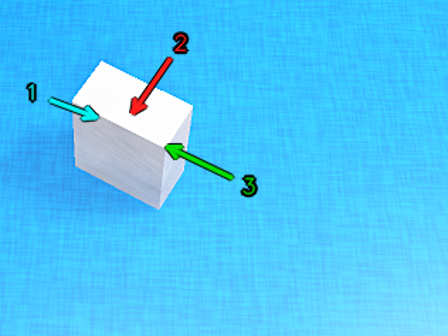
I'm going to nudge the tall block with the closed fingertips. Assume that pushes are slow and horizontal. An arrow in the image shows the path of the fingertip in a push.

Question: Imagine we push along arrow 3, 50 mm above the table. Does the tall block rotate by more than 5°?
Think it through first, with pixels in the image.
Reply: The push goes from (231, 177) to (168, 147).
In the image, it goes mostly left.
The center of mass is at (130, 137). Projected to the push's height, it's at (131, 129).
The push's line passes through the center of mass.
Pushing left, through the center of mass, slides it with almost no turn.
Answer: No.
